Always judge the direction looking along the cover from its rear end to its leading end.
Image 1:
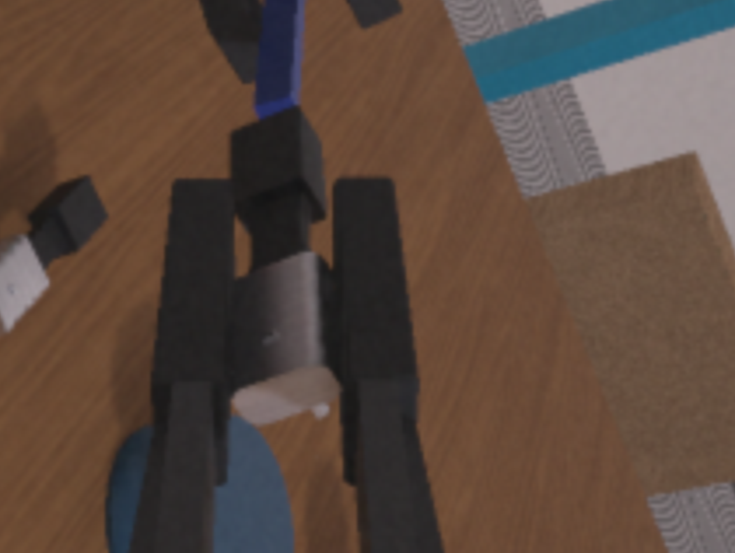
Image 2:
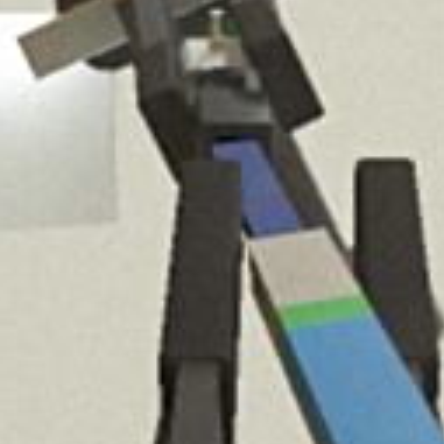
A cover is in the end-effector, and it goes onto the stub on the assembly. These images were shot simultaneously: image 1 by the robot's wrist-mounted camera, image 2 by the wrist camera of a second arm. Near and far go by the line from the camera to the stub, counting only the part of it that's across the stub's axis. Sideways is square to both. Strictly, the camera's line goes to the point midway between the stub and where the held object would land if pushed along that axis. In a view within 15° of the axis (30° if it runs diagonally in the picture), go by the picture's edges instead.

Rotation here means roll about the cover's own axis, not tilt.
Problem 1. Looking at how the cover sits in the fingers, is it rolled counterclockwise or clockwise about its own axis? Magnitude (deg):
counterclockwise, 26 degrees

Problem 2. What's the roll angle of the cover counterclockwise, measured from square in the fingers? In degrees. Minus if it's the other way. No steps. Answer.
26
